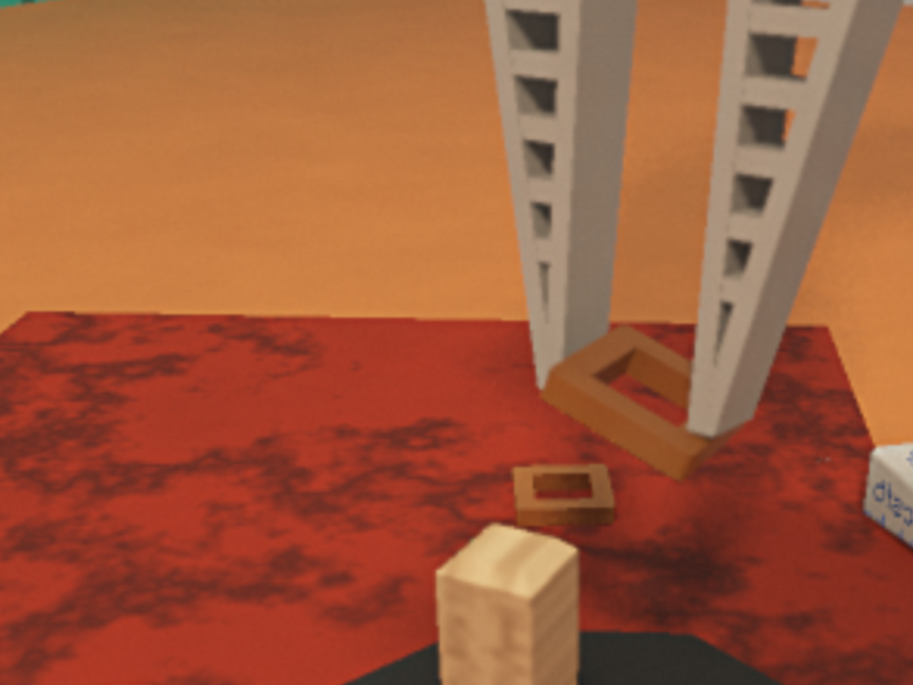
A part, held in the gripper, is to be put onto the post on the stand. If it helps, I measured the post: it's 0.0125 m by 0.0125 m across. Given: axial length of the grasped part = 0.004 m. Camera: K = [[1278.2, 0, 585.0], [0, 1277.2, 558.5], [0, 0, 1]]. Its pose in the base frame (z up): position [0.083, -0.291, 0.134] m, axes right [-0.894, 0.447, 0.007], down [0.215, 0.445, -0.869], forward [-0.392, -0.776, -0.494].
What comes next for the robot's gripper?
Tilt the part's back end 18.1° to the left and 8.5° away from the viewer, pivoting on its leading end. Twist it 3.1° anticlockwise, as seen from its back end. Move the part 17.1 mm to the left and 25.4 mm toward the viewer. Then guide it straight on.
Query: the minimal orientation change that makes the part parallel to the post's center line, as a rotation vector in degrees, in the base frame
[15, 13, 0]
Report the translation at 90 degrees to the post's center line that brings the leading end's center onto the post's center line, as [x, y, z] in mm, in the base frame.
[26.7, 15.1, 0.0]
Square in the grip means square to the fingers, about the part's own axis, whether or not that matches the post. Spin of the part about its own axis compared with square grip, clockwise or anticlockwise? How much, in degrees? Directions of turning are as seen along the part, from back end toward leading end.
Anticlockwise, 7.4°
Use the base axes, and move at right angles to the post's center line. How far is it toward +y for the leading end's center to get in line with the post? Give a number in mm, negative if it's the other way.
15.1
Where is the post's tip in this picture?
[507, 546]
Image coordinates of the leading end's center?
[644, 412]
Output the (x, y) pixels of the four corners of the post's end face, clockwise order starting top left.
[458, 554], [493, 523], [555, 538], [522, 570]
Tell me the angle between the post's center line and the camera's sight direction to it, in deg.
61.0°
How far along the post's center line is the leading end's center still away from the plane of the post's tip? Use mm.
6.4 mm
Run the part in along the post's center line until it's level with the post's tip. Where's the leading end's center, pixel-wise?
[643, 456]
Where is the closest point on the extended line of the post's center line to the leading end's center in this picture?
[506, 498]
